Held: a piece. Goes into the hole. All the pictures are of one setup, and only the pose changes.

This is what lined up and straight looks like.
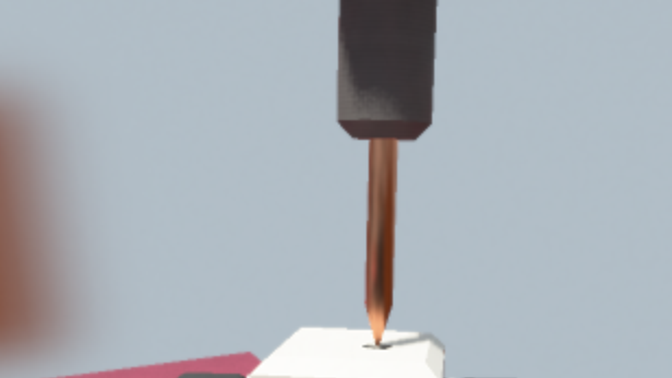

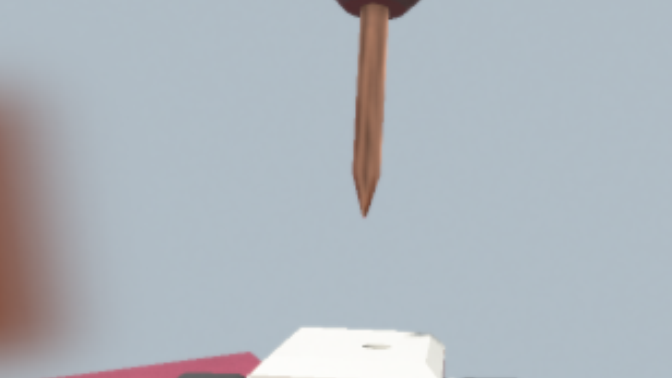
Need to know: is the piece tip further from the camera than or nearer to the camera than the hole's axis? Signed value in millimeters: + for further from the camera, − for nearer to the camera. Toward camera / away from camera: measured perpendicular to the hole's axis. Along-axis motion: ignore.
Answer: 0.2

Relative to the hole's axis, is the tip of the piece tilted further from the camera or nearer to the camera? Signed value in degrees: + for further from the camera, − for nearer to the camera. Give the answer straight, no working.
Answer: -10

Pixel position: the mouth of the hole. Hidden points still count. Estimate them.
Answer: [377, 346]

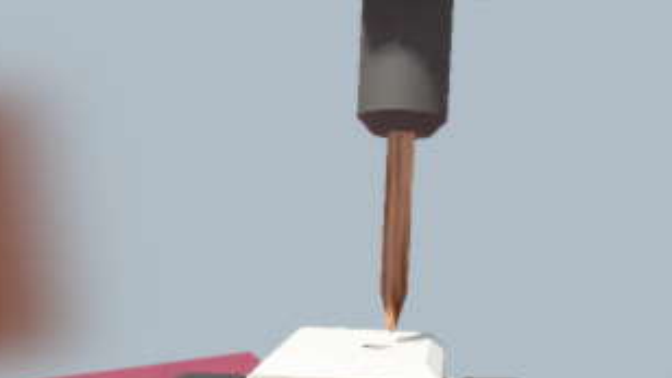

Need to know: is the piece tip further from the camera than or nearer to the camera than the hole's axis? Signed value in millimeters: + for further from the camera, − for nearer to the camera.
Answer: 3.0

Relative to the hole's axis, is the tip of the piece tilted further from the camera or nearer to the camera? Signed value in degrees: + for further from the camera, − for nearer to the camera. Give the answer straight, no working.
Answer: -7

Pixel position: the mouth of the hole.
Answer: [377, 346]
